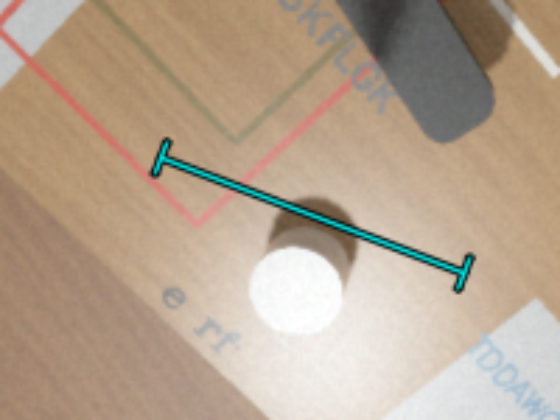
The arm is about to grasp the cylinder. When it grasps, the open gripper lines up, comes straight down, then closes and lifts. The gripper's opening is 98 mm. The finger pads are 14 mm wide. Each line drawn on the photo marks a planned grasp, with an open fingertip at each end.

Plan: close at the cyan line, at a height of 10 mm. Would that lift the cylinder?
No.
